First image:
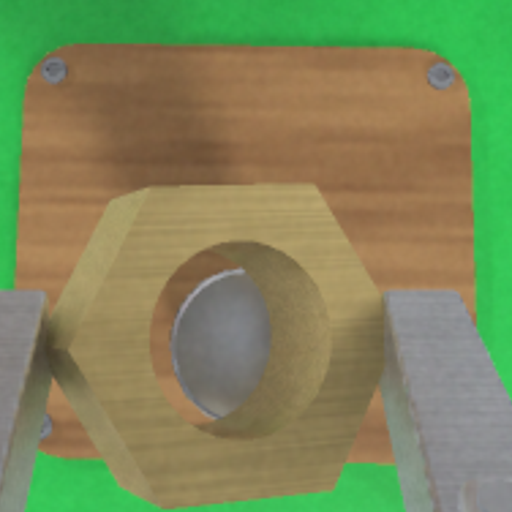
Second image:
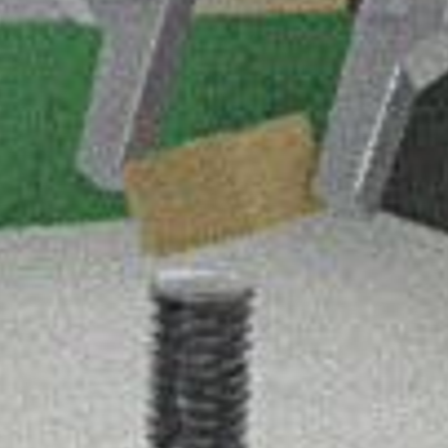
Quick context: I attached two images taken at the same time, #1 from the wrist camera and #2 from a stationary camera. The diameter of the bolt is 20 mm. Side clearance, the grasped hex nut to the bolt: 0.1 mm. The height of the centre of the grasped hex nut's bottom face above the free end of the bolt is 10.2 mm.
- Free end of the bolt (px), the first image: (247, 346)
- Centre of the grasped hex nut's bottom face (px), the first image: (190, 335)
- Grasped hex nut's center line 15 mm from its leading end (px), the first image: (236, 338)
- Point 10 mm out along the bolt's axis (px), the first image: (249, 348)
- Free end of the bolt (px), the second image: (201, 281)
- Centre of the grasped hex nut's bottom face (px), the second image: (235, 231)
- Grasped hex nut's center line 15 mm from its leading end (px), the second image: (213, 150)
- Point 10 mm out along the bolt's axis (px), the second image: (203, 226)
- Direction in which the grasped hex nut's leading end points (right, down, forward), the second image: [0.27, 0.96, 0.08]
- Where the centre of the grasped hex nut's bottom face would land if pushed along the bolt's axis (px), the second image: (233, 287)
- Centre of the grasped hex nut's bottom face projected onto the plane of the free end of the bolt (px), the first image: (192, 334)
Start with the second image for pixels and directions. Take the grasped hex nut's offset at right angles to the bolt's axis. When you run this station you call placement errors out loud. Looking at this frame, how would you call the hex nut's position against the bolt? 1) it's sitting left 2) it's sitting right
2
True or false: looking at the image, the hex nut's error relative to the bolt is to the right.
True
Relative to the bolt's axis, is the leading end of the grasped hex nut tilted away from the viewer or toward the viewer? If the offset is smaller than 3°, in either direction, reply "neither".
Toward
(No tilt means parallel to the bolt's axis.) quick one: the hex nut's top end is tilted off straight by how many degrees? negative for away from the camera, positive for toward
-9°
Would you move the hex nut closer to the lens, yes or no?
No
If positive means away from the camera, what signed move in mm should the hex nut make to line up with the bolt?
+4.0 mm
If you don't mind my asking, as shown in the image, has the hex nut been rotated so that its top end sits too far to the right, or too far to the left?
Its top end sits 18° too far to the left.
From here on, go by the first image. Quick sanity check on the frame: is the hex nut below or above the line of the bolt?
Above
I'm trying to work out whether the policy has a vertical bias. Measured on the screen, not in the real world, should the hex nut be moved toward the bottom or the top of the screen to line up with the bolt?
Bottom
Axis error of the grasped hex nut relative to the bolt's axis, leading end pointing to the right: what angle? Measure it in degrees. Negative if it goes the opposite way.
-20
